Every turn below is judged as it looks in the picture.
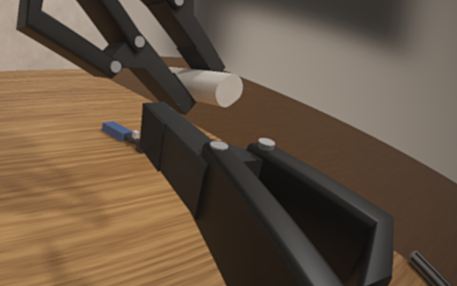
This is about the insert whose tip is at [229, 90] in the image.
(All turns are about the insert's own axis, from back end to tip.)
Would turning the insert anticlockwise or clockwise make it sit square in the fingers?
anticlockwise
